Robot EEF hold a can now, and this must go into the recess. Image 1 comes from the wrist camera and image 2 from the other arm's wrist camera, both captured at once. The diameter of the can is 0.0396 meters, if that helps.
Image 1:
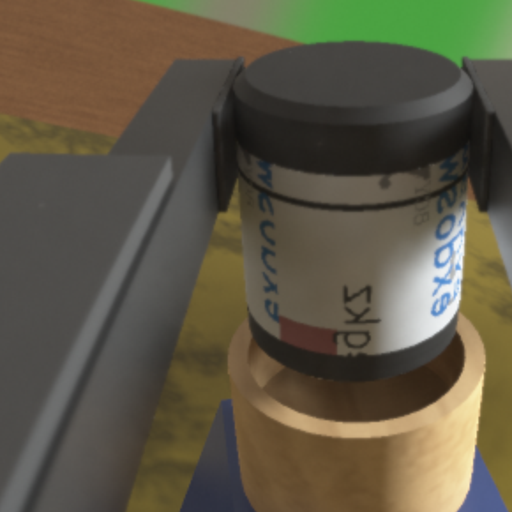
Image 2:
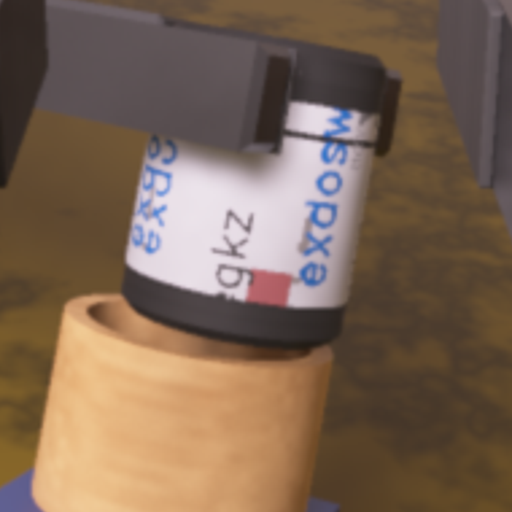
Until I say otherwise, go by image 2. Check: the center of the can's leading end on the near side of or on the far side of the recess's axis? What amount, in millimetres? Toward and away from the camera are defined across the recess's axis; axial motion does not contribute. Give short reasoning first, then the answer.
Image 2: leading end at (229, 321), recess at (199, 328)
Image 1: leading end at (353, 323), recess at (356, 350)
Let g be the gap along the axis, d the offset away from image 2's camera, and s the offset to the right in image 2
s ≈ 5.0 mm
In image 2 it looks 2.1 mm out along the axis: 0.98 g + 0.2 d = 2.1
In image 1 it looks -0.7 mm across the axis (right is positive): -0.9 d - 0.44 s = -0.7
Solving: g = 2.5 mm, d = -1.7 mm
Answer: near side, 1.7 mm
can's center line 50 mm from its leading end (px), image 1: (353, 72)
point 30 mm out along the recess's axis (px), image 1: (357, 209)
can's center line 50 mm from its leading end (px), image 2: (278, 41)
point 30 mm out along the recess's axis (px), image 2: (229, 161)
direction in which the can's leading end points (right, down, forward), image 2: [-0.18, 0.98, -0.06]
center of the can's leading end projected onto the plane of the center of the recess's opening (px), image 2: (226, 335)
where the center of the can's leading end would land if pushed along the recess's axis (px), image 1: (353, 333)
